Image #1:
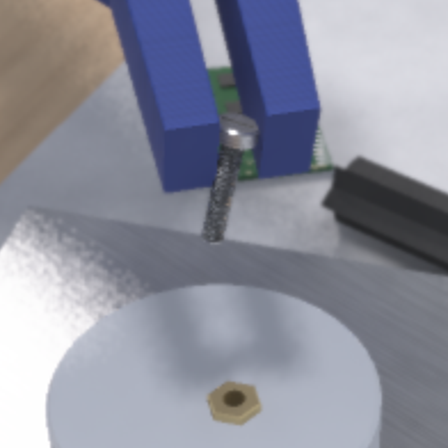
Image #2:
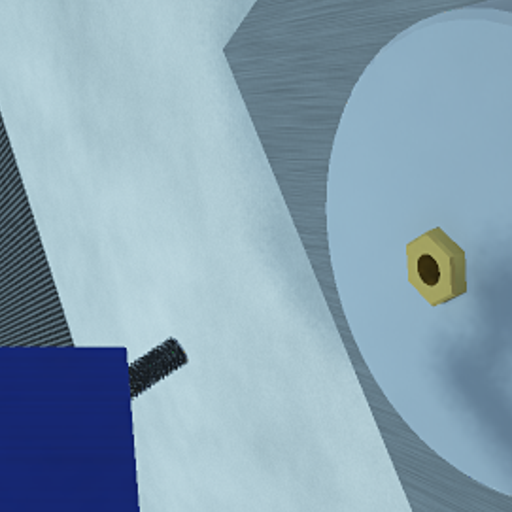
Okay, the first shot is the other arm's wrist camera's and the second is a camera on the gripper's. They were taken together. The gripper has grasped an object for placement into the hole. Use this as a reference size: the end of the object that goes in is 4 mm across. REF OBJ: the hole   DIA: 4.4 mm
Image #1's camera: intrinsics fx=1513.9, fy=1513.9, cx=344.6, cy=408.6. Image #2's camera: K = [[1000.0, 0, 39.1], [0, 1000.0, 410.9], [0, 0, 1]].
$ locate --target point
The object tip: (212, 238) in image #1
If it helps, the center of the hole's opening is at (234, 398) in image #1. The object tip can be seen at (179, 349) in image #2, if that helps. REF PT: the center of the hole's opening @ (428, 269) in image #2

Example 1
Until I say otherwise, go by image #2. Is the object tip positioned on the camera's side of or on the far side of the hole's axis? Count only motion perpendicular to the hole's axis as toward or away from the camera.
camera's side

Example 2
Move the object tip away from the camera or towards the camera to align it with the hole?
away

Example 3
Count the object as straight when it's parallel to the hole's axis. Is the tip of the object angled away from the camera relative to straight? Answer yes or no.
no

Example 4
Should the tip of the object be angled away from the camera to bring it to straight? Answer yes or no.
yes
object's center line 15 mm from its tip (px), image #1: (229, 159)
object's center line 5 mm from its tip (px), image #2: (145, 372)
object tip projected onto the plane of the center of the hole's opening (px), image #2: (437, 262)
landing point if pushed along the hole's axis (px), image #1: (221, 397)

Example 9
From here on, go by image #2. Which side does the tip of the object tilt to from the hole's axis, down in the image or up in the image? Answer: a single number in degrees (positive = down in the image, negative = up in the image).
-15

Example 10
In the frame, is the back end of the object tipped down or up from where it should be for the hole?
down

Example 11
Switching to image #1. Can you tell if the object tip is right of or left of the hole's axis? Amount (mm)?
2.3 mm left

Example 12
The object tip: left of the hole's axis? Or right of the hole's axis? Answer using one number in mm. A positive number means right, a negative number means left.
-2.3

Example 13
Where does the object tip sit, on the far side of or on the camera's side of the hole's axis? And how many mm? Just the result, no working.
0.6 mm to the far side
